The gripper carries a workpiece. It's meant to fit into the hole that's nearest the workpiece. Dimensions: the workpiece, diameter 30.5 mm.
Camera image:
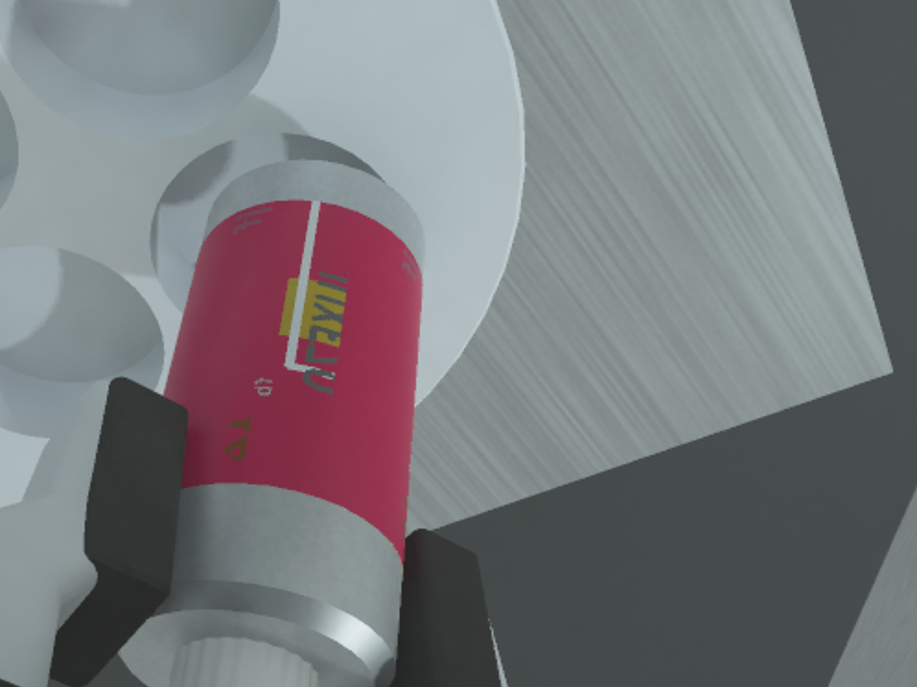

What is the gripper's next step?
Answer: Swing the workpiece's rear end 8° to the right and 14° toward the viewer, pivoting on its leading end. Shift the workpiece 5.7 mm to the left and 5.9 mm away from the viewer. Then slide it straight in.
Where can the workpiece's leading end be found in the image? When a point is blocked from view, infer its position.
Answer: x=316, y=232
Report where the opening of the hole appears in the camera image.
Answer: x=277, y=248
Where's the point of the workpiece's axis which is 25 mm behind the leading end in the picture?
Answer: x=294, y=372
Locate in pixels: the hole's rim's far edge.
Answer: x=280, y=350
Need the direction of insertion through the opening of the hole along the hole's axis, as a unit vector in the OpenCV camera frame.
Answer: [0.02, -0.55, 0.83]
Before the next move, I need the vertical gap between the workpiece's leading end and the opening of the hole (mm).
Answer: 5.4
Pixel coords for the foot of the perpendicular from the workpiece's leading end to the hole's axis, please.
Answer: x=277, y=268
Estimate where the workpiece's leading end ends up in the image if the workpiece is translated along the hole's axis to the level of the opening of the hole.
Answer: x=315, y=212
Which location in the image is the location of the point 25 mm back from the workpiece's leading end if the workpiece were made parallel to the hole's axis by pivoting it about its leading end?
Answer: x=321, y=339
